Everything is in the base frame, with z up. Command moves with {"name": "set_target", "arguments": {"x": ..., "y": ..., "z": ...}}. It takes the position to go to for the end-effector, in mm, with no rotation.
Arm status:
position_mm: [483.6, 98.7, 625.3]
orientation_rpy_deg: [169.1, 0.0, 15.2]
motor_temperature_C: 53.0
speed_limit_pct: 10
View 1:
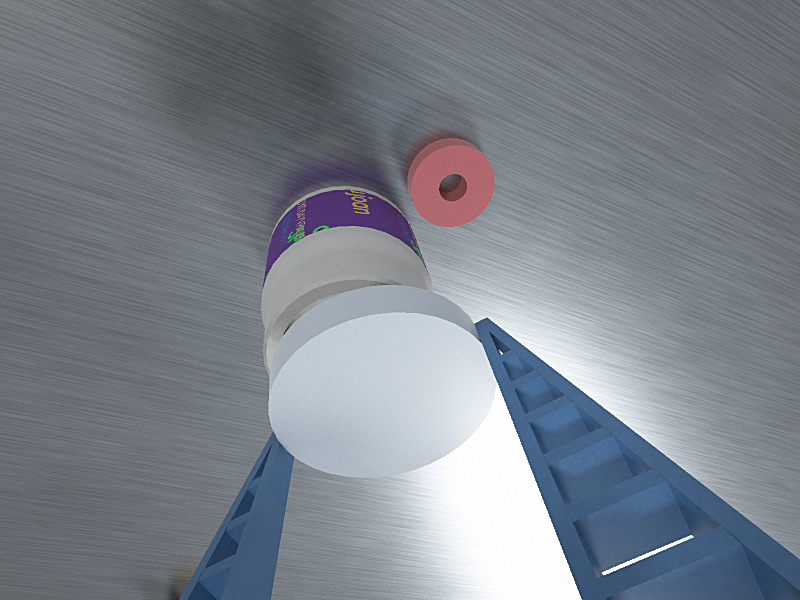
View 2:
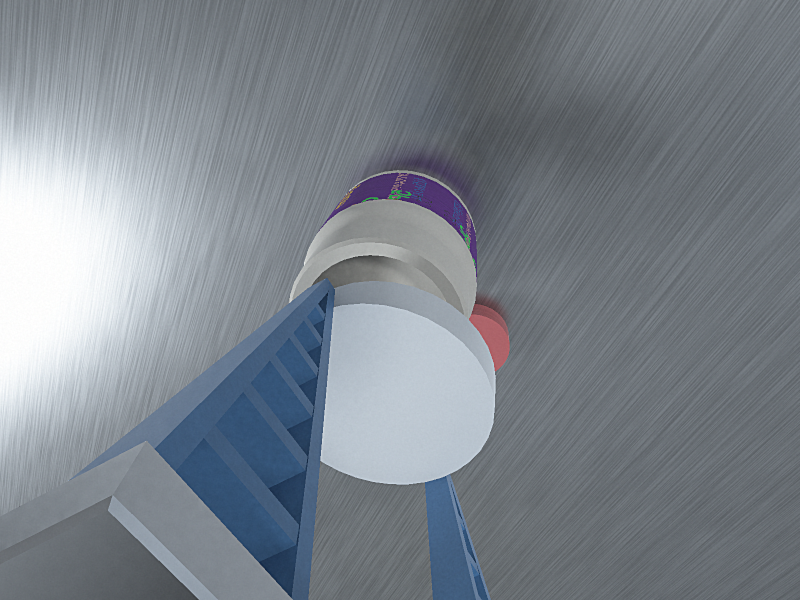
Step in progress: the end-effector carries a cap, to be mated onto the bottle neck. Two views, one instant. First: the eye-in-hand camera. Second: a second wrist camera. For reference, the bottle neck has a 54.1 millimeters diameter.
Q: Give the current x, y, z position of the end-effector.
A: [483.6, 98.7, 625.3]
